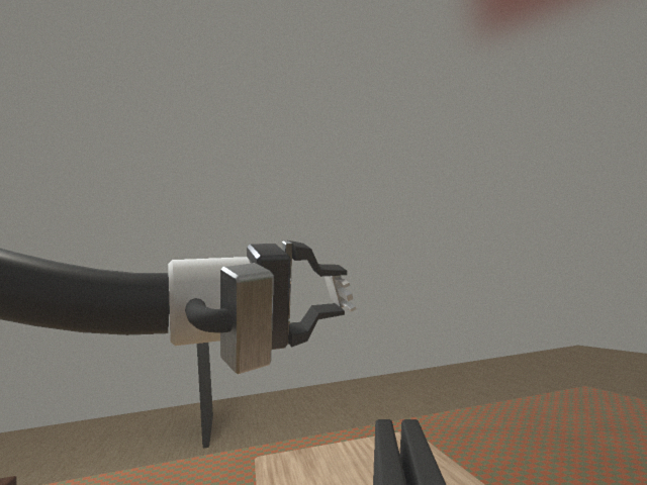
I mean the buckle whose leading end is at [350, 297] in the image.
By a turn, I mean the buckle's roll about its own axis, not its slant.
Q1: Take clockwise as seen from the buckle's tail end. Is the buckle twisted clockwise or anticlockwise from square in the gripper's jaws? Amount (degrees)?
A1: clockwise, 19°
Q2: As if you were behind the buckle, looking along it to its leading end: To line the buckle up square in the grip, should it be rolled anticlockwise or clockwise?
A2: anticlockwise
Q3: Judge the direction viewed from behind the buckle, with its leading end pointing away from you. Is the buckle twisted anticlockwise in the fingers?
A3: no
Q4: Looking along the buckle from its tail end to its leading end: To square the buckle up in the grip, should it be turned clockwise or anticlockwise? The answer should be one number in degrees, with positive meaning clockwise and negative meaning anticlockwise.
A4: -19
